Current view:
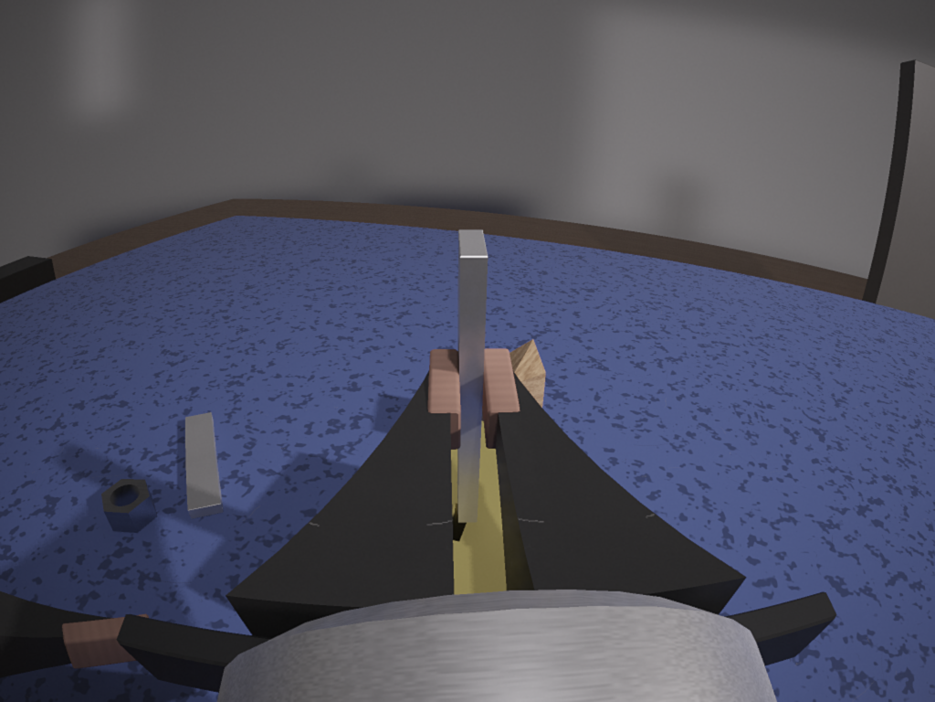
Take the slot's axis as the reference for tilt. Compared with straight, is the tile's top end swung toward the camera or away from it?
The top end is swung toward the camera.

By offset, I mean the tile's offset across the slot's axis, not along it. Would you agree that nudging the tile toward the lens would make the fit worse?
No

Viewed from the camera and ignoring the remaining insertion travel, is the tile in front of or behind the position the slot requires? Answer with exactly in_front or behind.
behind

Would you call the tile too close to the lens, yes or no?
No

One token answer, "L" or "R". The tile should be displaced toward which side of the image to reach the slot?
L

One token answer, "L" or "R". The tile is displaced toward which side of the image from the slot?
R

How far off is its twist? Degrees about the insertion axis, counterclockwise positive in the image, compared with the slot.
+16.6

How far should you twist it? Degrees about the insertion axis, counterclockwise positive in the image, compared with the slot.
-16.6
